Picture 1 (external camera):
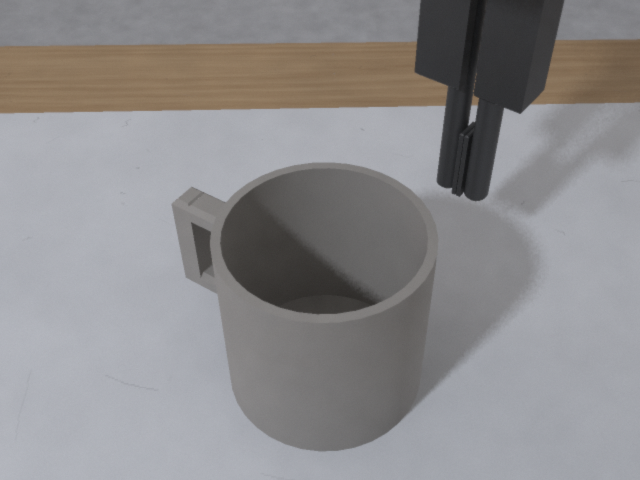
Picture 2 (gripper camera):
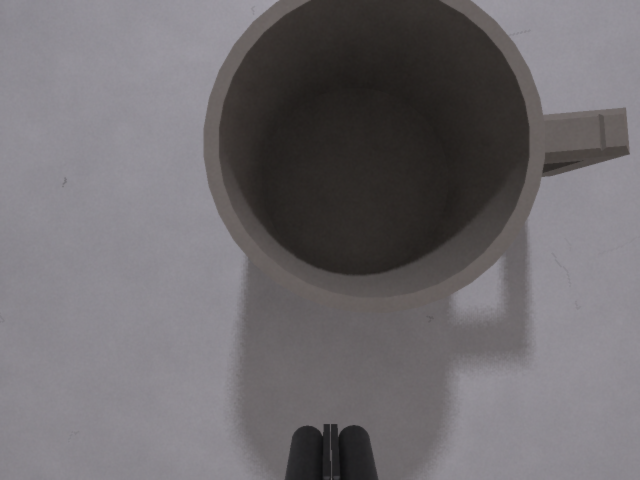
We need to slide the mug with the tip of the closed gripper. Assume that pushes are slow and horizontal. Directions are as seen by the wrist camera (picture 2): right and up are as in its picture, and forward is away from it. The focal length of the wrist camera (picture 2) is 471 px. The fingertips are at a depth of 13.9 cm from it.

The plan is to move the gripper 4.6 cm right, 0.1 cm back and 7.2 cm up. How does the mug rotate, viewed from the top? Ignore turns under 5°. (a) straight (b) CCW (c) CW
b
